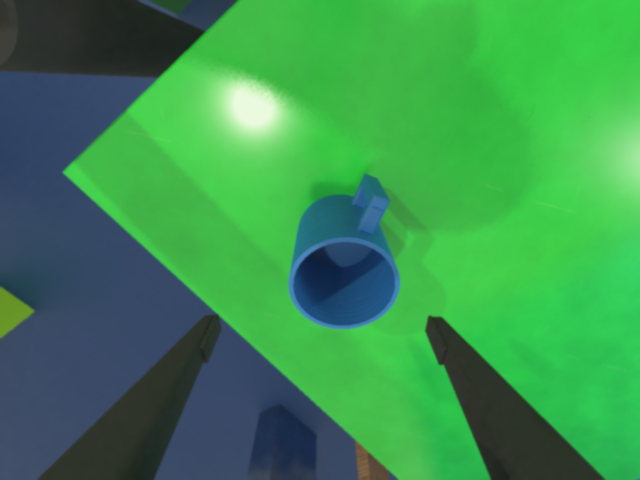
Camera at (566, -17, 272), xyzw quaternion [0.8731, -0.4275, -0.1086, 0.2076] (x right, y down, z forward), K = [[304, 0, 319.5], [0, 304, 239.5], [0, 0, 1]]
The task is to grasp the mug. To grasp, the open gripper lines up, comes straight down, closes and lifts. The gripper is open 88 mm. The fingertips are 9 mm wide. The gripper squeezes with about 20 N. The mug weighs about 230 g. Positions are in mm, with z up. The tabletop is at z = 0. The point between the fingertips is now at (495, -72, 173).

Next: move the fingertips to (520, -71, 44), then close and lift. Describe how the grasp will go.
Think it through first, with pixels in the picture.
Open fingertips: (285, 186) and (399, 187)
Their height above the table: 44 mm
Way in: clear.
The fingers overlap it by 34 mm from their tips.
Width at the pads: 12 mm
Once gripped, the pads press on it head-on.
Weight: about 230 g
Center of mass: (343, 246), 59 mm horizontally from the middle of where it's gripped
The pads can hold that.
Answer: It's held firmly, and lifts cleanly.
